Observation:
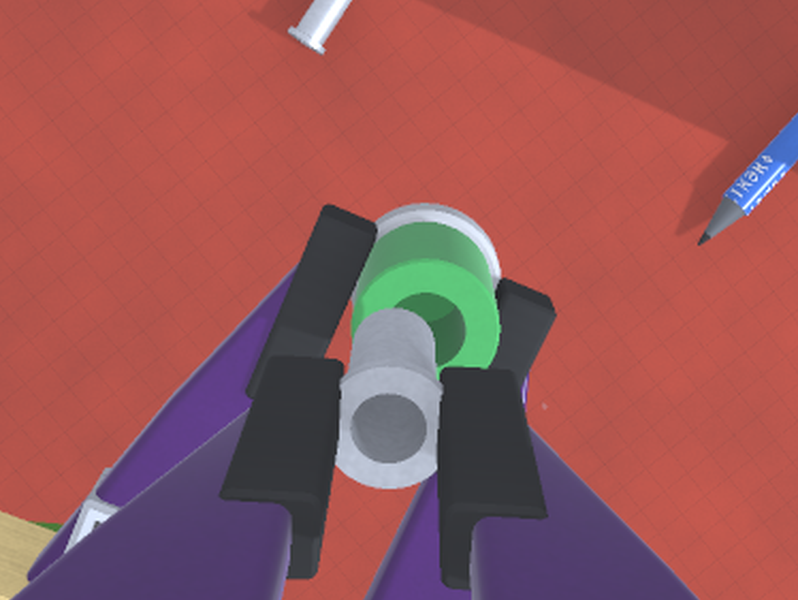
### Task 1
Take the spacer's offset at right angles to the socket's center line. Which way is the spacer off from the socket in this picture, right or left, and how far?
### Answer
Left, 4.0 mm

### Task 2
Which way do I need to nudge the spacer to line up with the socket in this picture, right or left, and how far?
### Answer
Right, 4.0 mm

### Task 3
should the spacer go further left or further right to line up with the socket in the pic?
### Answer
further right
